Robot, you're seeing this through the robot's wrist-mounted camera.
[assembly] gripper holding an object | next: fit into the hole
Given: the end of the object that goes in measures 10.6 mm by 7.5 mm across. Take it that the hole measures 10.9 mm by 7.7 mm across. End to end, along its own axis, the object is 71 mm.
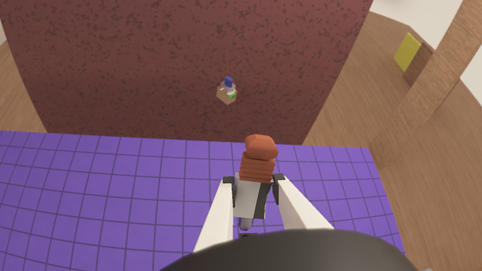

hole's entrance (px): (248,238)
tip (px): (243,229)
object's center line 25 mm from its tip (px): (249,200)
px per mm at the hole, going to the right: 1.4
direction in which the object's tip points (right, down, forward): [-0.14, 0.94, 0.31]
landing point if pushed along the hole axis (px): (243,236)

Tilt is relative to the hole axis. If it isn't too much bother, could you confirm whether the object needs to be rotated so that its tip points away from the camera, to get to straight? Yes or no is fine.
Yes

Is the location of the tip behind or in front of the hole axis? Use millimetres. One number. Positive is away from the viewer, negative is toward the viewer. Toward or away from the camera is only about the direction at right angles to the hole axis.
1

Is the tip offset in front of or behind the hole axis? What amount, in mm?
behind, 1 mm

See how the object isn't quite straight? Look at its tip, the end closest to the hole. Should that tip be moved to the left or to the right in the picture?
Right

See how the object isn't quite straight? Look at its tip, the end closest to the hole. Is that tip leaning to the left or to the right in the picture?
Left
